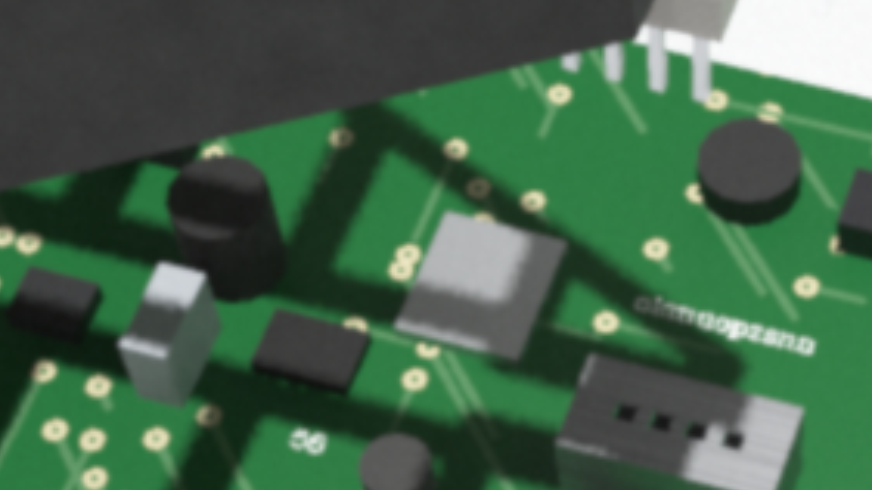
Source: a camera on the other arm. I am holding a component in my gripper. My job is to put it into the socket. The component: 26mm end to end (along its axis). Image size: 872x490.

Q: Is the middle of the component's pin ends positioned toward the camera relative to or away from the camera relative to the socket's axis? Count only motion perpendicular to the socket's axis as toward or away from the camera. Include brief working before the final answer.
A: Leading end at (637, 80), socket at (679, 425)
Gap along the axis ≈ 34.2 mm
Pushed straight in, it lands at (658, 412)
Its miss has a component of 14.0 px away from the camera
Scale that way ≈ 12.57 px/mm
Offset = 14.0 / 12.57 = 1.1 mm
=> Away
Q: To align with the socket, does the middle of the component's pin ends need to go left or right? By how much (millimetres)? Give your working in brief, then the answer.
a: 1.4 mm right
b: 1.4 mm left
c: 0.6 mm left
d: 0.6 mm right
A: Leading end at (637, 80), socket at (679, 425)
Gap along the axis ≈ 34.2 mm
Pushed straight in, it lands at (658, 412)
Its miss has a component of 20.2 px left
Scale that way ≈ 14.84 px/mm
Offset = 20.2 / 14.84 = 1.4 mm
=> a
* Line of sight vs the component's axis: 40 degrees
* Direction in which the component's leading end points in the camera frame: [0.03, 0.45, 0.89]
